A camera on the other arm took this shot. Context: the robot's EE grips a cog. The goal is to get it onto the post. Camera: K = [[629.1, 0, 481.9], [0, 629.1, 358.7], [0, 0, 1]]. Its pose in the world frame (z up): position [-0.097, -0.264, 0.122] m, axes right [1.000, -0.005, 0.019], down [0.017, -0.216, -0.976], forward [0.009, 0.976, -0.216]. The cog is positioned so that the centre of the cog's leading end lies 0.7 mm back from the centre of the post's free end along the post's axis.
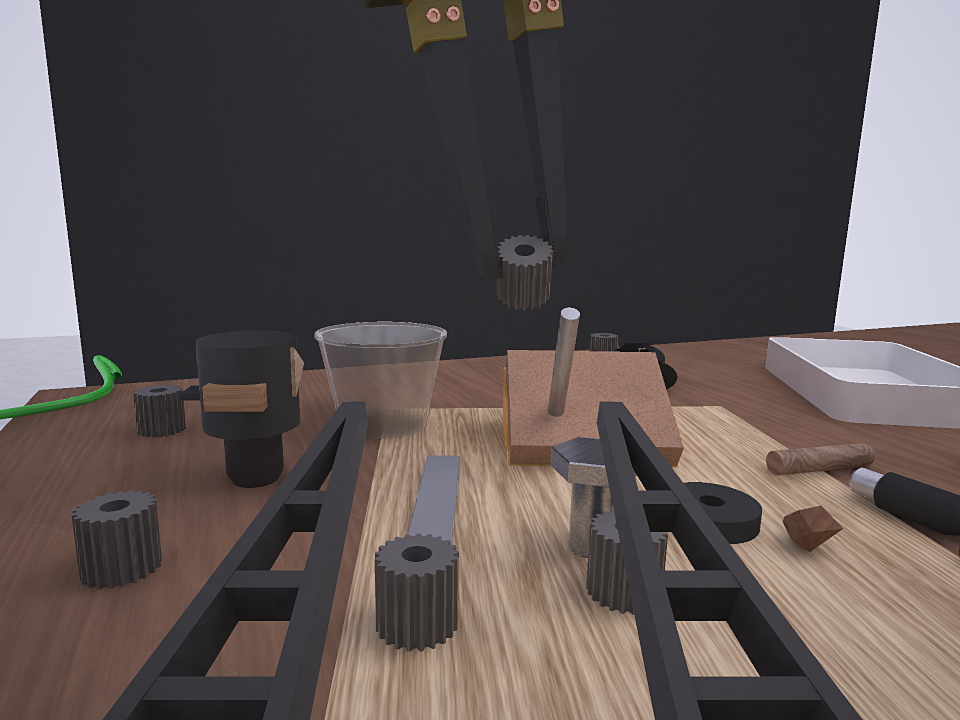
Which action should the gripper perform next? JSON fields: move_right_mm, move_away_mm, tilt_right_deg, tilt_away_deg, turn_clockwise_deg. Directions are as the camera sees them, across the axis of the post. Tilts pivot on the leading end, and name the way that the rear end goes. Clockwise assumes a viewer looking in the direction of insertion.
{"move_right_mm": 22.6, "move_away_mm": -10.6, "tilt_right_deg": 2, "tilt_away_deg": 1, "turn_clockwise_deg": 0}

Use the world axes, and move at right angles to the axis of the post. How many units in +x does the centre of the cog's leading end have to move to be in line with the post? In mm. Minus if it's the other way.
20.9

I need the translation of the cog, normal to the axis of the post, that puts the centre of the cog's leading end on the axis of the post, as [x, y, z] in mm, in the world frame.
[20.9, -11.7, -6.9]

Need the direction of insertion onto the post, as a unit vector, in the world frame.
[0.00, 0.50, -0.86]
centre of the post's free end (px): x=570, y=313
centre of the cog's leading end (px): x=523, y=293
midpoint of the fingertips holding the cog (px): x=524, y=270
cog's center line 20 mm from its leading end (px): x=524, y=257
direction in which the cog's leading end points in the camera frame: [0.02, 0.72, 0.69]
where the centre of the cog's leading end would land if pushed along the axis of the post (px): x=523, y=294
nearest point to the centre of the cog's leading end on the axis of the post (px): x=570, y=312
